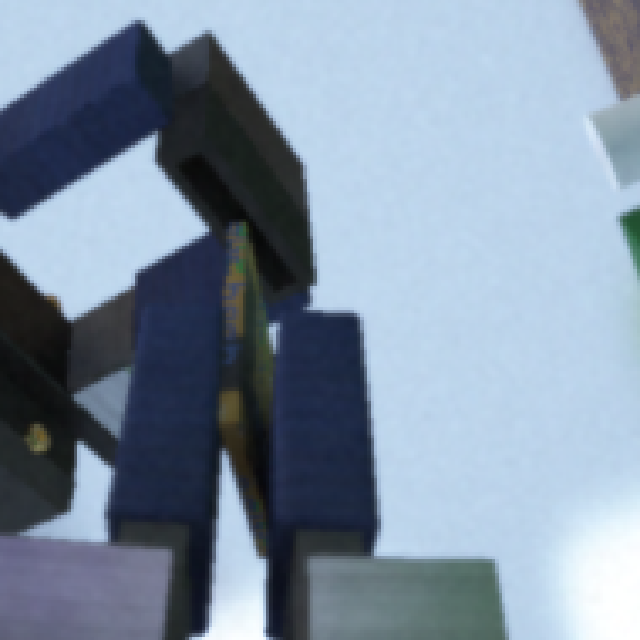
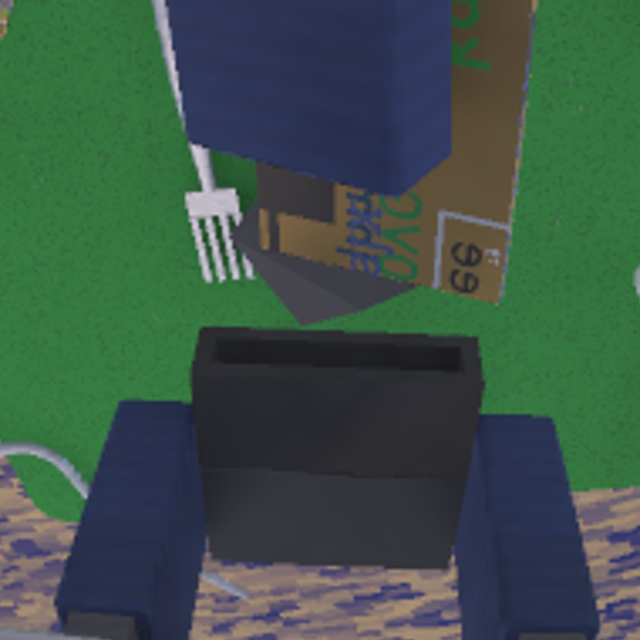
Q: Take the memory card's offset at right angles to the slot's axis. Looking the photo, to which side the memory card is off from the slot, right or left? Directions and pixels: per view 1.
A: Right
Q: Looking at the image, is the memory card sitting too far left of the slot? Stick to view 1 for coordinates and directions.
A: No
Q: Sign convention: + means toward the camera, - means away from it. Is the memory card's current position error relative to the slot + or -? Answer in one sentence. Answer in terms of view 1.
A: The error is -.
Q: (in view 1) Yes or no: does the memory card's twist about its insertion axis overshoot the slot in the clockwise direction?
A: Yes
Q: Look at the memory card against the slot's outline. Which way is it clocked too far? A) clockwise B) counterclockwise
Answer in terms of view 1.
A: A
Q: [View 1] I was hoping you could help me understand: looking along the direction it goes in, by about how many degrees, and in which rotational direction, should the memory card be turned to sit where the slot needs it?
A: 20.9° counterclockwise
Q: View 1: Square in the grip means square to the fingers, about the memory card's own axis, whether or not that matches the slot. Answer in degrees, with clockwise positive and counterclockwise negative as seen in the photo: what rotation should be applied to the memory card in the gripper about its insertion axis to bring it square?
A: +11.8°
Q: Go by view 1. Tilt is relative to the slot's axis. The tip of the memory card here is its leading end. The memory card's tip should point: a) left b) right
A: a
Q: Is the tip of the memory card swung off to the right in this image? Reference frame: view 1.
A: Yes.
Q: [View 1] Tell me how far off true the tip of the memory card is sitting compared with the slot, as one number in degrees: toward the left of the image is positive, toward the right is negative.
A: -1.7°
